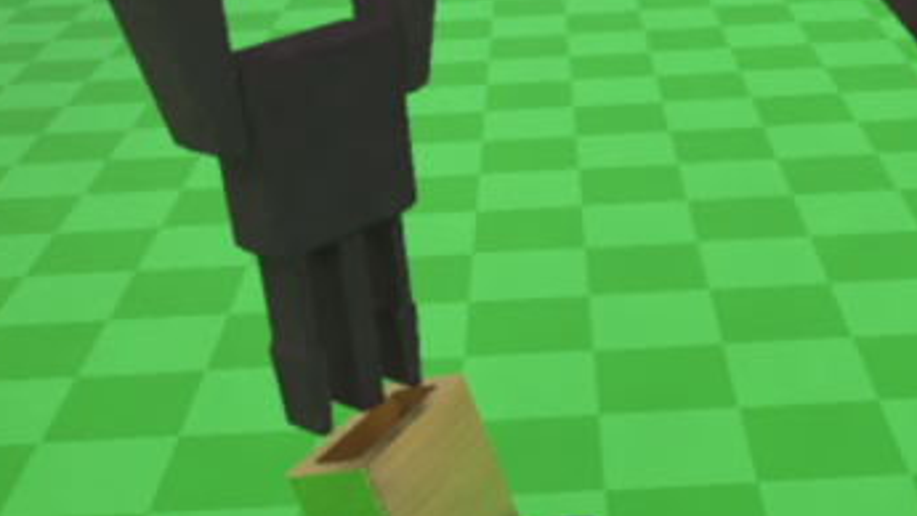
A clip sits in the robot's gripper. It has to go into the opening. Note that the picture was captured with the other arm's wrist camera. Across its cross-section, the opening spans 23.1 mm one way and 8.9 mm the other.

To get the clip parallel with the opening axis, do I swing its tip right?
Yes
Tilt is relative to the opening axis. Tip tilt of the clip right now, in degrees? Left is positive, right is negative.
+14°
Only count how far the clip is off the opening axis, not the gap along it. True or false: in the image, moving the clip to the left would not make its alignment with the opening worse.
False
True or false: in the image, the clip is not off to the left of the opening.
False
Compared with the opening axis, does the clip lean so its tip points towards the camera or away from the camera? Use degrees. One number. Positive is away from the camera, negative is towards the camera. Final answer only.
10
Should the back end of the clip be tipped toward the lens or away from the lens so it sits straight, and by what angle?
Away from the lens, 10°
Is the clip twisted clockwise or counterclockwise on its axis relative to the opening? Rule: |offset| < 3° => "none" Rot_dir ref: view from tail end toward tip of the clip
Clockwise
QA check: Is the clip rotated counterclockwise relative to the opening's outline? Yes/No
No
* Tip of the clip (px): (356, 402)
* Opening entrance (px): (377, 423)
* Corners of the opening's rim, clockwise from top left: (309, 465), (393, 390), (441, 383), (359, 460)
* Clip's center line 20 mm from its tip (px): (336, 269)
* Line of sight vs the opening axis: 72°
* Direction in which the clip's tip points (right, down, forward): [0.04, 0.82, 0.57]
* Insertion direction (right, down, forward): [0.31, 0.83, 0.46]
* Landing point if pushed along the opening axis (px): (365, 424)
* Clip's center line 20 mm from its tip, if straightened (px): (299, 271)
